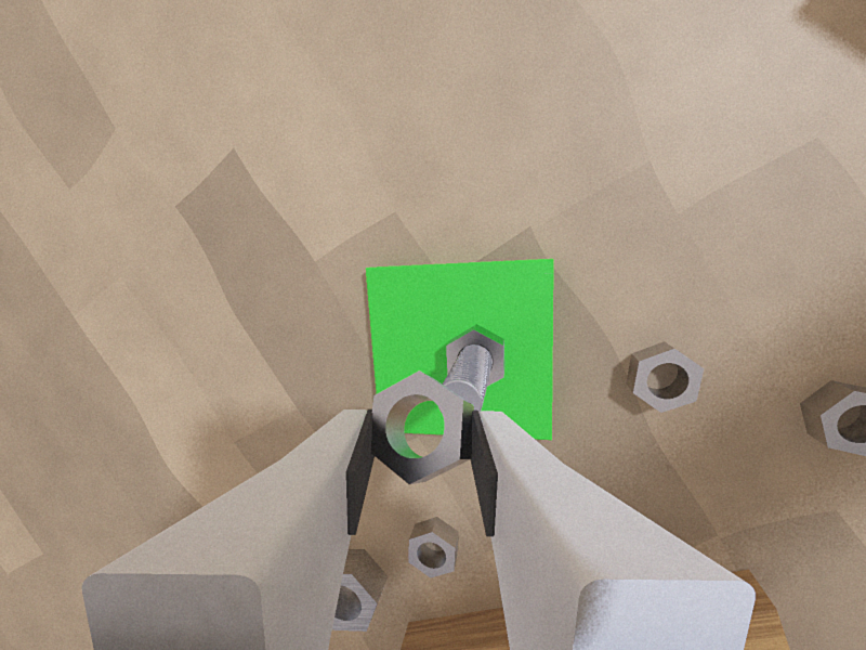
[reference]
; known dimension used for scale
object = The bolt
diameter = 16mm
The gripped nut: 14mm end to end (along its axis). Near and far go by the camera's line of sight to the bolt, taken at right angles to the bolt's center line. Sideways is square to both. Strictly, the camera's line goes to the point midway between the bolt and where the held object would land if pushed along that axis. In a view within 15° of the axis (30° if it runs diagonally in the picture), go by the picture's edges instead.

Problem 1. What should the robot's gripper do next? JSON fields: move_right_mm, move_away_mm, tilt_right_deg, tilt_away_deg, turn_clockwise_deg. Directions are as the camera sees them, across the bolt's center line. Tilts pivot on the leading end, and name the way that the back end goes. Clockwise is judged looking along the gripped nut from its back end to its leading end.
{"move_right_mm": 4.9, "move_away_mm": -2.6, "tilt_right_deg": 17, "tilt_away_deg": 23, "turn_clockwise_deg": 0}
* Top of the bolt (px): [459, 402]
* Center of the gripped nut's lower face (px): [430, 428]
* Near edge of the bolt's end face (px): [467, 383]
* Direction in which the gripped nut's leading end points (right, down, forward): [0.32, 0.26, 0.91]
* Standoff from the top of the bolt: 20.8 mm
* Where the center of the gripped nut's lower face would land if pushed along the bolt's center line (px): [443, 402]
